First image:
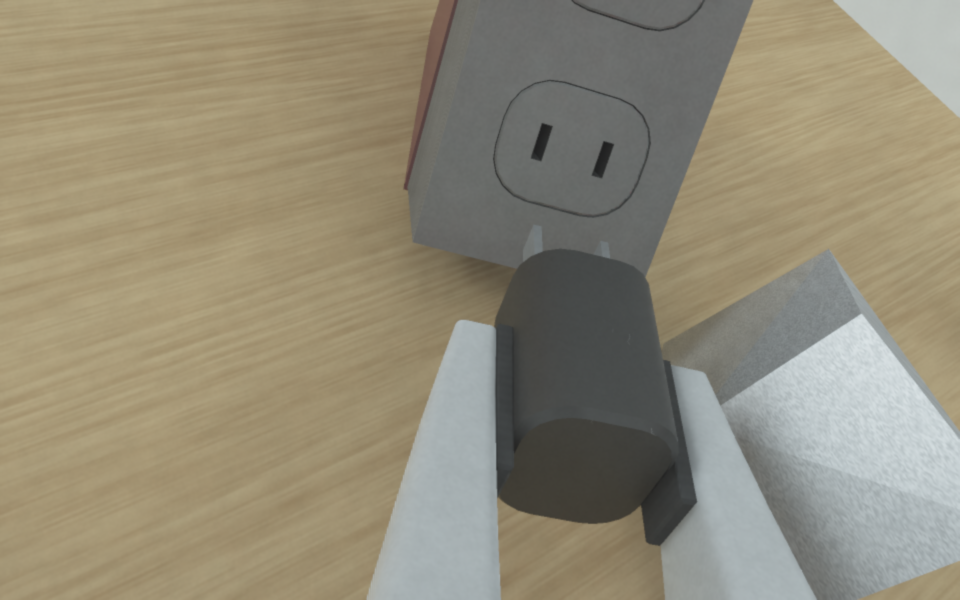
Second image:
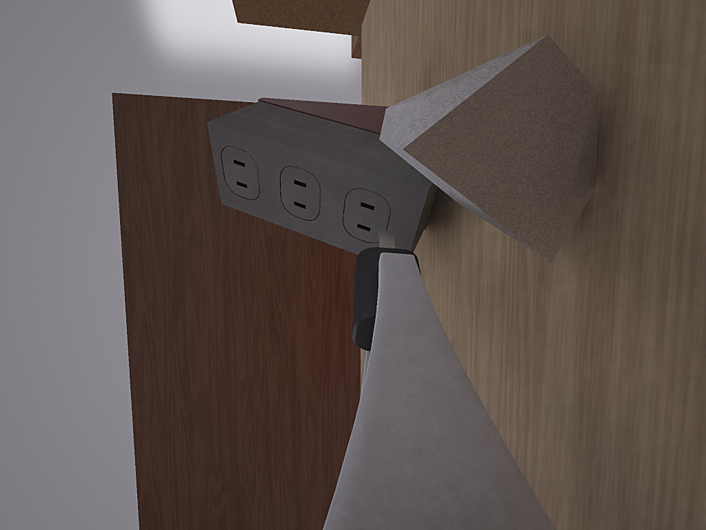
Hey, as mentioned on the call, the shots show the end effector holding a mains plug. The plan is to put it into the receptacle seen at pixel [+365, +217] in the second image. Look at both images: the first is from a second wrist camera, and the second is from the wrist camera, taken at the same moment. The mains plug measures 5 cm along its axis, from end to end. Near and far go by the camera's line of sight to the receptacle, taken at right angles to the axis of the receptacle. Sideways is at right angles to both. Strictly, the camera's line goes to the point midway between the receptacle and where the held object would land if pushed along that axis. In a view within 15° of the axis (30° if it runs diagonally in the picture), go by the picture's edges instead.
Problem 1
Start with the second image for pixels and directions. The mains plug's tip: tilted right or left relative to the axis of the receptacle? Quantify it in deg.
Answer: Left, 21.4 deg

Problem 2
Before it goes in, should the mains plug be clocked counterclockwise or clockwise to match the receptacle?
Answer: clockwise

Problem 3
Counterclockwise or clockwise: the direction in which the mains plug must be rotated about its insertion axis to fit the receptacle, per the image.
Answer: clockwise

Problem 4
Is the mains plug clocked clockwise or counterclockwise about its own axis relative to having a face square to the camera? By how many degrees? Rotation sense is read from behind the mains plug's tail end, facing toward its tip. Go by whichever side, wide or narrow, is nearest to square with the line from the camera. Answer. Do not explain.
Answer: Clockwise, 11.2 deg
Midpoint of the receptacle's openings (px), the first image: (572, 151)
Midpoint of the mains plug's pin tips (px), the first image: (565, 245)
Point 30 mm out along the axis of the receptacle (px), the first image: (611, 190)
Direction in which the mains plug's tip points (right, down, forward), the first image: [0.03, -0.68, 0.73]
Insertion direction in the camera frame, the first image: [-0.10, -0.37, 0.92]
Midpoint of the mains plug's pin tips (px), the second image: (383, 242)
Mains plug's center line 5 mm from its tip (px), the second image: (384, 249)
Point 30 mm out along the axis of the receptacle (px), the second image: (339, 251)
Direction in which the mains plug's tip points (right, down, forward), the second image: [0.03, -0.68, 0.73]
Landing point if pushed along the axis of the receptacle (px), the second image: (393, 226)
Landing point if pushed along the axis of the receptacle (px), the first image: (550, 222)
